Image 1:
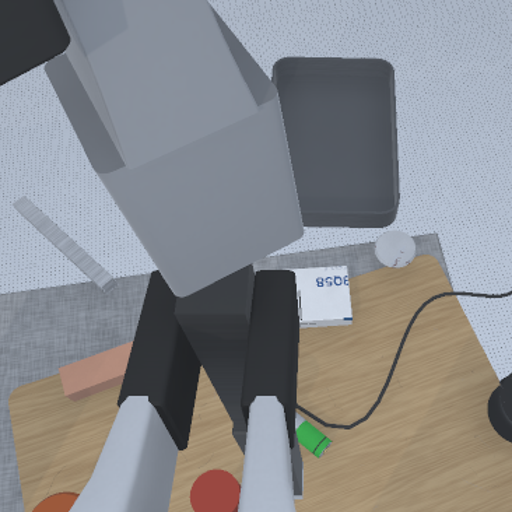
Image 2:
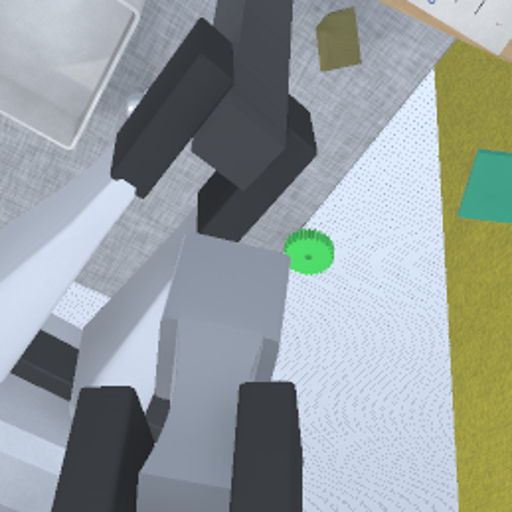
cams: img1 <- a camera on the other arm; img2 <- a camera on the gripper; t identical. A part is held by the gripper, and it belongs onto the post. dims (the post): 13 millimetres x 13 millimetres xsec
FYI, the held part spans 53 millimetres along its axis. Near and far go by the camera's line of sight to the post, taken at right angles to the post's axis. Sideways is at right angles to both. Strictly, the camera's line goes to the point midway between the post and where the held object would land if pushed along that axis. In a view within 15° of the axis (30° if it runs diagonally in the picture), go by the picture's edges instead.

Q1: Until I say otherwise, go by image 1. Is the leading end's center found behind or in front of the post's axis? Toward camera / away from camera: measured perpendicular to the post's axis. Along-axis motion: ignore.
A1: In front
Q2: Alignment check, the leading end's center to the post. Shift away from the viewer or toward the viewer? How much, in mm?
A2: 8.9 mm away
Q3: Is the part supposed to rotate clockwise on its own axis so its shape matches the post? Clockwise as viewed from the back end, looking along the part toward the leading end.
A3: Yes
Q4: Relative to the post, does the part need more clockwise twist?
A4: Yes.
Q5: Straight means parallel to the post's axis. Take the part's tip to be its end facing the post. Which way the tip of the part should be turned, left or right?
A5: It should be turned to the left.
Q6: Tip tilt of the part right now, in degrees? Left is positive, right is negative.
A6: -3.8°
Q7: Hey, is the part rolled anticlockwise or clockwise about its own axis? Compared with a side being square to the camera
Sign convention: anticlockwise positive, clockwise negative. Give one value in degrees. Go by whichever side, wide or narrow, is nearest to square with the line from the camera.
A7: 6.7
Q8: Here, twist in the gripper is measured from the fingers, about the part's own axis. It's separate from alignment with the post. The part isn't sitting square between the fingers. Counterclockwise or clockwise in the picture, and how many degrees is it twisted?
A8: Clockwise, 15.4°
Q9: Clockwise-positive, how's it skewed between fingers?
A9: +15.4°
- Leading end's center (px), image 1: [215, 219]
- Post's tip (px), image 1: [213, 283]
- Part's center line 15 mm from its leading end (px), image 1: [179, 134]
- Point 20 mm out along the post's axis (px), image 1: [187, 214]
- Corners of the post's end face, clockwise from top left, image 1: [183, 255], [250, 255], [245, 313], [174, 313]
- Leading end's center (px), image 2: [232, 283]
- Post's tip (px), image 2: [237, 149]
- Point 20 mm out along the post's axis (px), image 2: [230, 214]
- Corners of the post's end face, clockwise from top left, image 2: [231, 103], [285, 148], [243, 191], [190, 151]
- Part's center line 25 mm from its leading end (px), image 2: [212, 382]
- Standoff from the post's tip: 27.5 mm
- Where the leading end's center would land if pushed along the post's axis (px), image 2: [241, 192]
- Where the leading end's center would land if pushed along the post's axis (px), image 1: [244, 316]
